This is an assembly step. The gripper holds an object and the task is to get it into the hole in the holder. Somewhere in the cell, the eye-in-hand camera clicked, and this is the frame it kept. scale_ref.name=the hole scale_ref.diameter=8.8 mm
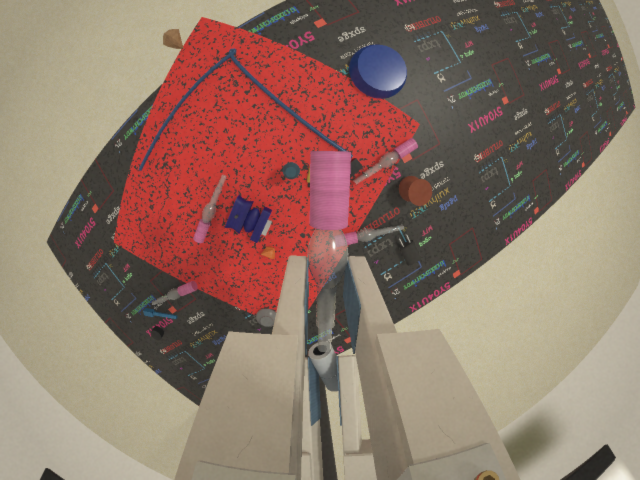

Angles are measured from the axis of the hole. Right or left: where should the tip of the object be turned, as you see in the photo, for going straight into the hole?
right
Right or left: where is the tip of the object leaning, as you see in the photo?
left
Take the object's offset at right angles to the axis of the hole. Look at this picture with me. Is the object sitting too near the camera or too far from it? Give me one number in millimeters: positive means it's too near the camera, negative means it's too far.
+2.1 mm
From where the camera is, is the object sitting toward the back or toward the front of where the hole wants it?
front
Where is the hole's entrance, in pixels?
(319, 350)
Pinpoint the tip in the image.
(324, 347)
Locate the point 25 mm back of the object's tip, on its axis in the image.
(325, 314)
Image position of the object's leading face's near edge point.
(326, 352)
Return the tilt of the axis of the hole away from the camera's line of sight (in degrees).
46.5
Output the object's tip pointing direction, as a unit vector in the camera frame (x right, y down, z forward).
[-0.02, 0.94, 0.35]
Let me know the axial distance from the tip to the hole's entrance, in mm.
2.2
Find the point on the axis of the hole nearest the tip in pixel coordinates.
(318, 347)
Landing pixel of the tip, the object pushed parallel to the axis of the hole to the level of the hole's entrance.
(325, 350)
